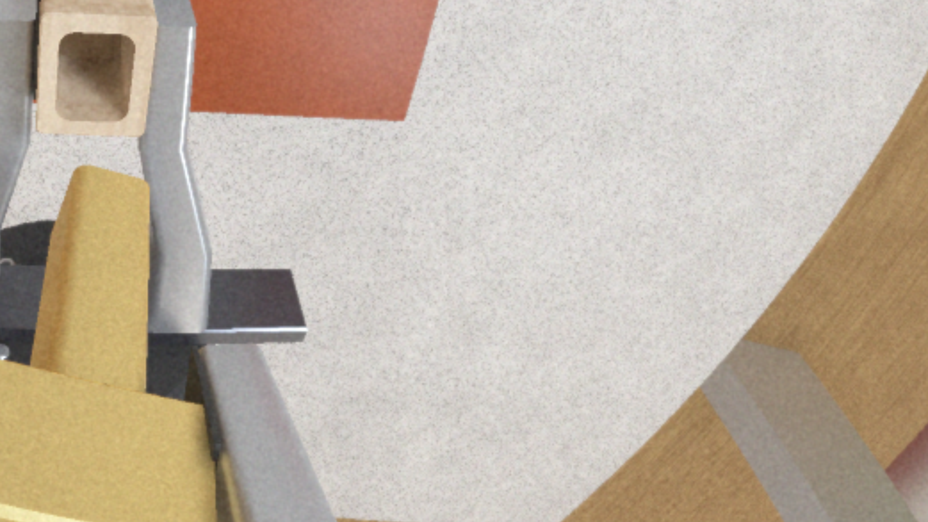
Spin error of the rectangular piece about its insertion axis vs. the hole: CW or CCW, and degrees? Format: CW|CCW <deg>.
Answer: CW 12
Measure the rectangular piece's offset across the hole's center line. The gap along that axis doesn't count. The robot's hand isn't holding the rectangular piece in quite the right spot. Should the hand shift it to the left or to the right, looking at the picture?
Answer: It should shift it to the right.
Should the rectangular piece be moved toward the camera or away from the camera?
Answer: toward the camera
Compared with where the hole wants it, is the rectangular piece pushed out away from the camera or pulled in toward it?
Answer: Pushed out
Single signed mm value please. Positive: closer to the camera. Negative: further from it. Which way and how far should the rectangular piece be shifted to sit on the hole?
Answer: 8.7
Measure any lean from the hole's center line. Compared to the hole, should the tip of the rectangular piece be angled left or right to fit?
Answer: Left.
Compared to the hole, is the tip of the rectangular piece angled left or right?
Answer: Right.
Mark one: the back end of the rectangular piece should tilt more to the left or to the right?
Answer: right
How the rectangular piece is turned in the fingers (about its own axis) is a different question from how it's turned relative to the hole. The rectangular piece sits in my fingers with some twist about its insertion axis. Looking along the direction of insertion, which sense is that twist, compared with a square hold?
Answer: Clockwise
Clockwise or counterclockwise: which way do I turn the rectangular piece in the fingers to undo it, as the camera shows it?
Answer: counterclockwise
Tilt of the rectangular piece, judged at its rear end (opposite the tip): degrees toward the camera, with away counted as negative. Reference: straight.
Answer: 3°
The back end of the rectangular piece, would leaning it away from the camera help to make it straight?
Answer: Yes
